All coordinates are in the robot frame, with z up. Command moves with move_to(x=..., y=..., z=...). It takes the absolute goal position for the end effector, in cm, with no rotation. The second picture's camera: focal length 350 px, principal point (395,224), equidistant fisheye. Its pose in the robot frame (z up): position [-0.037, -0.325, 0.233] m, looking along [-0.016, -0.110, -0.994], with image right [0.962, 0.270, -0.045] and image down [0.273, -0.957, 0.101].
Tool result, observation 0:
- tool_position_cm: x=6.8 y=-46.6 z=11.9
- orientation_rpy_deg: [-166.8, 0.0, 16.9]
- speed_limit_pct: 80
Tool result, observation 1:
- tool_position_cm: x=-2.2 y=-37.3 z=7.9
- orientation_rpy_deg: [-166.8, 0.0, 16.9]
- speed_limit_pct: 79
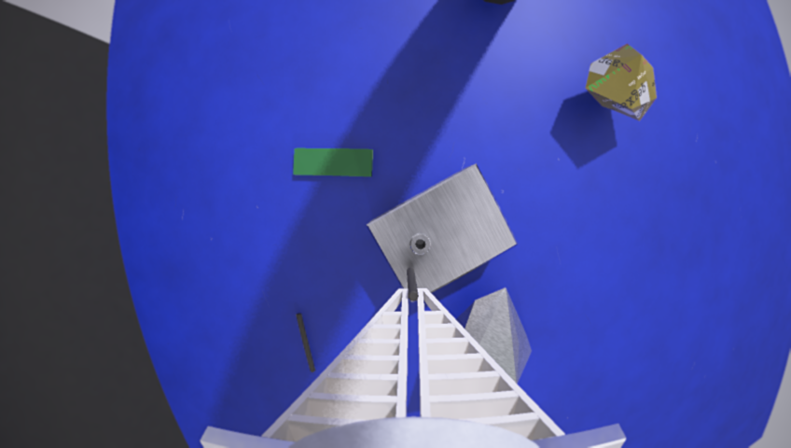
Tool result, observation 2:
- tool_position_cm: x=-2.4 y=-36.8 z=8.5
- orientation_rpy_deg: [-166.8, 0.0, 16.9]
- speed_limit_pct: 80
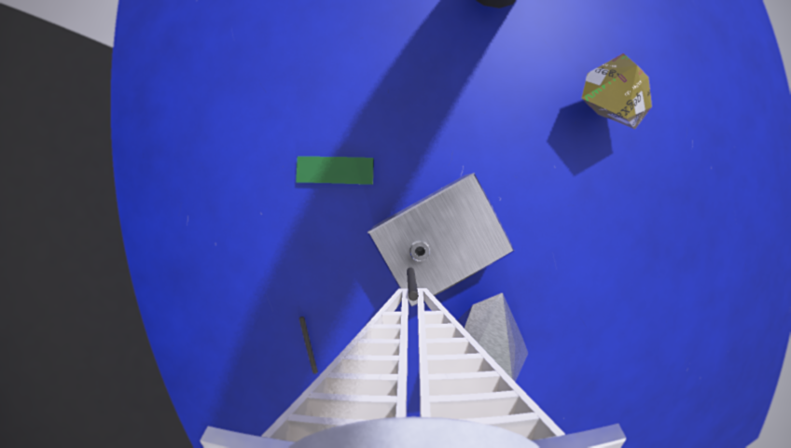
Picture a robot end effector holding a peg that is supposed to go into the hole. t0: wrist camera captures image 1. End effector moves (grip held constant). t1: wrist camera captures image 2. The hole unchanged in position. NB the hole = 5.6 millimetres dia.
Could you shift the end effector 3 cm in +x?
move_to(x=0.6, y=-36.8, z=8.5)
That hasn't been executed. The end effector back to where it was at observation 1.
move_to(x=-2.2, y=-37.3, z=7.9)
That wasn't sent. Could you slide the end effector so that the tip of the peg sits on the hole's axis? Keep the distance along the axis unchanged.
move_to(x=-2.1, y=-35.8, z=8.5)
